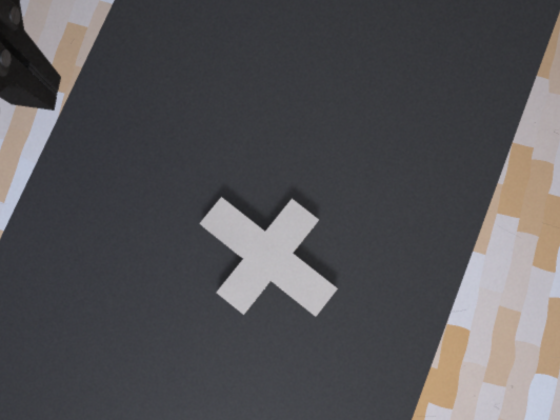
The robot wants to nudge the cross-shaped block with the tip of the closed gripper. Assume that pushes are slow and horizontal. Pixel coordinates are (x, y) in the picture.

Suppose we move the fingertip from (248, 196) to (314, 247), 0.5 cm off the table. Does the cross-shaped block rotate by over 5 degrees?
Yes
